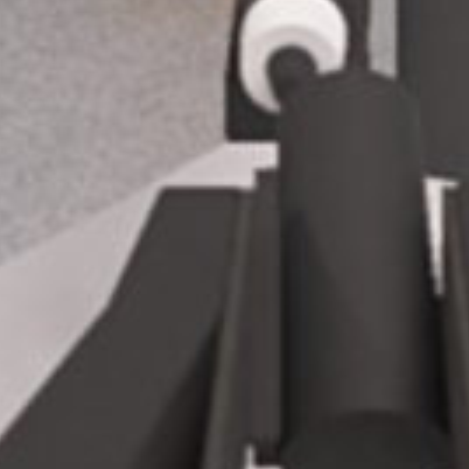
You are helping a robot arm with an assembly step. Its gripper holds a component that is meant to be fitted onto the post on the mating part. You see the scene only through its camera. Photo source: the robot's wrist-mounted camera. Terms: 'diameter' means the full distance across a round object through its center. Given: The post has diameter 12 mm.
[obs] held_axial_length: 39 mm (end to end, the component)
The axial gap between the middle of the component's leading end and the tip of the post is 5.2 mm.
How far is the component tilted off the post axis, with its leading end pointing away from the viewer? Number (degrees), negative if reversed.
-21
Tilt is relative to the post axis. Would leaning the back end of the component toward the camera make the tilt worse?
No
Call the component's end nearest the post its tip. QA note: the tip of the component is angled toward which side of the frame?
Left
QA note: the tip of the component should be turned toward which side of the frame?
Right
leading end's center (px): [347, 117]
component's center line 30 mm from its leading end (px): [362, 367]
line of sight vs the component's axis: 46°
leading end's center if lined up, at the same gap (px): [287, 113]
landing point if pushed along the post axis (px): [347, 96]
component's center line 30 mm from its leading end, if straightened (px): [348, 268]
